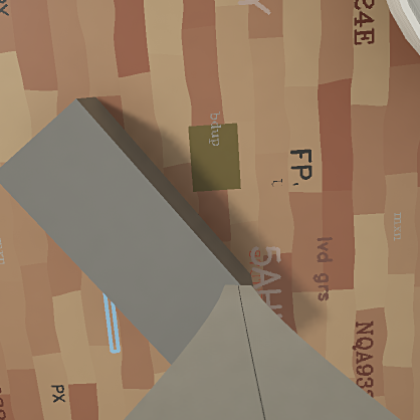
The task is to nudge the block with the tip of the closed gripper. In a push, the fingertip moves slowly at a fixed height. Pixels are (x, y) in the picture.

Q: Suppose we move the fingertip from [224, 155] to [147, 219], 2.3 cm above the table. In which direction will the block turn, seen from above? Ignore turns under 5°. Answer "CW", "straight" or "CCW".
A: straight
